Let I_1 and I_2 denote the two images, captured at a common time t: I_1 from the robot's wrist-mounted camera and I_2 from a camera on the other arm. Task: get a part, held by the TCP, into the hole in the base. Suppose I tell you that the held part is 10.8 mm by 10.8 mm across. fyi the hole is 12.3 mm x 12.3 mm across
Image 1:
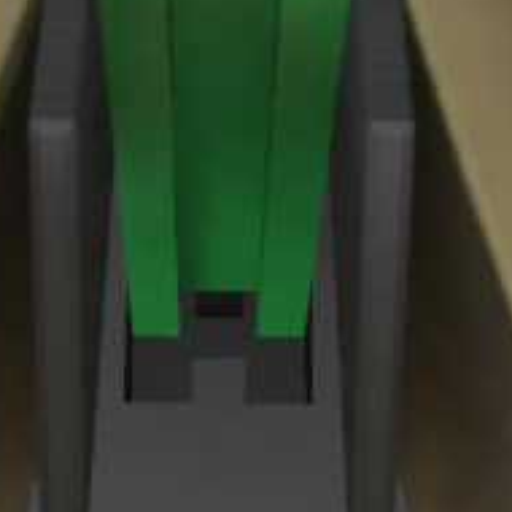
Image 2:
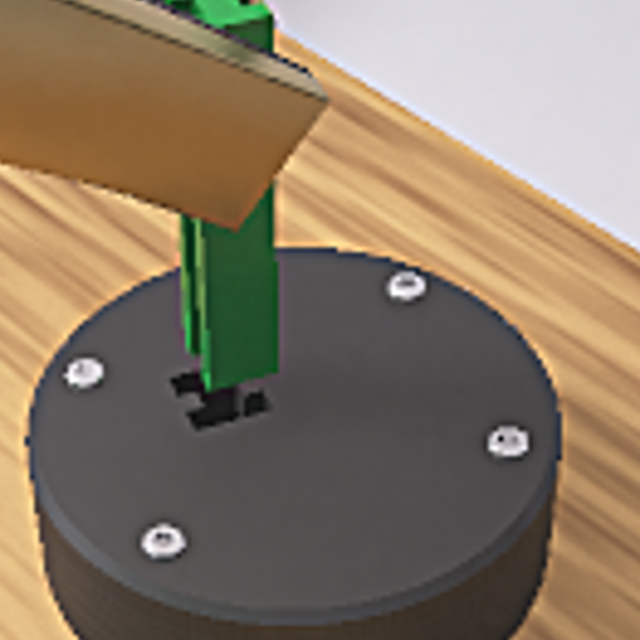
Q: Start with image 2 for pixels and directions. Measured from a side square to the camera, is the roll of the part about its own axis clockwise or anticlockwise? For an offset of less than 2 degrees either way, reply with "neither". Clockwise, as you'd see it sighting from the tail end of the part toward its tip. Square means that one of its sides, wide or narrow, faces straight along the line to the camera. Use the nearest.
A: anticlockwise
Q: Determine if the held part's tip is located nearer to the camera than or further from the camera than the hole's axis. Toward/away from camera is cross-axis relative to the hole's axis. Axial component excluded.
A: further
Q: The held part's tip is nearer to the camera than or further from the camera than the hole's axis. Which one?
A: further
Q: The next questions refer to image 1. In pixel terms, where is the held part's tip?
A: (219, 253)
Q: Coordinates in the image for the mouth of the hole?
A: (219, 310)
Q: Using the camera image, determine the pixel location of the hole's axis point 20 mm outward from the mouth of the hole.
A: (220, 226)
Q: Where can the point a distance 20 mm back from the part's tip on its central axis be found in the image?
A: (221, 157)
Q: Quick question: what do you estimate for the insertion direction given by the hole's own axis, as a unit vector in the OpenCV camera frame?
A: [-0.05, 0.41, 0.91]
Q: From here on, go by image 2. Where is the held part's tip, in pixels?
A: (232, 358)
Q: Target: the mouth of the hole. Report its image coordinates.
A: (220, 393)
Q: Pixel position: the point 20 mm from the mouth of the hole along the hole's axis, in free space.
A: (215, 293)
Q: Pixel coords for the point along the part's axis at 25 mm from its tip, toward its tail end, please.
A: (226, 227)
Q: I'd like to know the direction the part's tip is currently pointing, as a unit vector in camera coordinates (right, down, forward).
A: [0.03, 0.66, 0.75]
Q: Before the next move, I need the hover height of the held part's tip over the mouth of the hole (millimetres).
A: 6 mm
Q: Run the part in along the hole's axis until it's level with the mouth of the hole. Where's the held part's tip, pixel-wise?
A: (233, 389)
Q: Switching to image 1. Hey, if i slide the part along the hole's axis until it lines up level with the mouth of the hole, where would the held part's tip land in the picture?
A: (219, 279)
